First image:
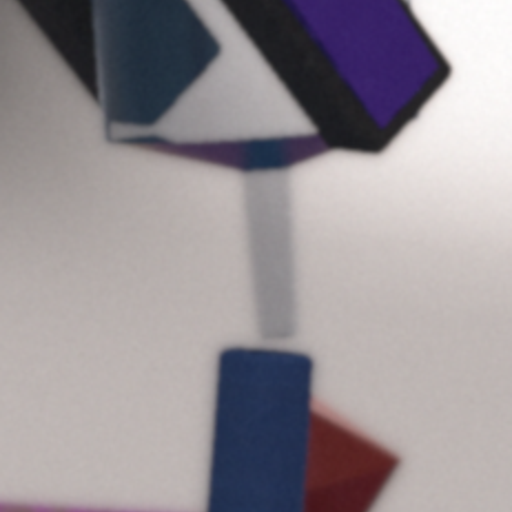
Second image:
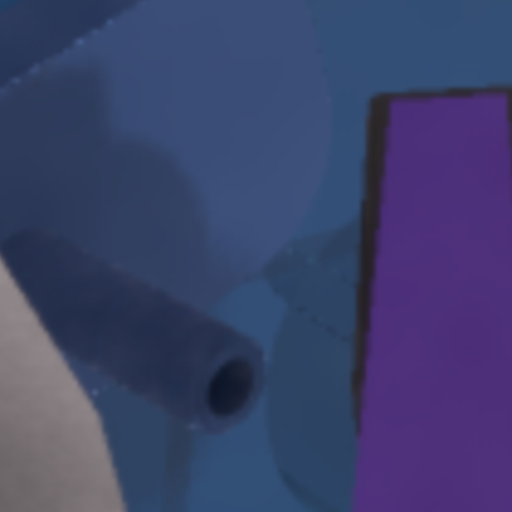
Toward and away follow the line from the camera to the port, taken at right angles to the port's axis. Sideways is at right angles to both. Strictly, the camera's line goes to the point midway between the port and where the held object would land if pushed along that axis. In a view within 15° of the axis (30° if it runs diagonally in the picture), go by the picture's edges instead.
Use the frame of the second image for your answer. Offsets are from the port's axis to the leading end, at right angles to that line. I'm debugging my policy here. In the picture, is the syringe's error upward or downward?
Upward

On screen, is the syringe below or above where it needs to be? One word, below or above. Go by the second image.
above

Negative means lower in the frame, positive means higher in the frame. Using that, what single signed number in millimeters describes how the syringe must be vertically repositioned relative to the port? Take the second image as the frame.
-8 mm

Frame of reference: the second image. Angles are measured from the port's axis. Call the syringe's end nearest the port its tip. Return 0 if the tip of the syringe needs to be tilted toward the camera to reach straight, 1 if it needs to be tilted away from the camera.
0
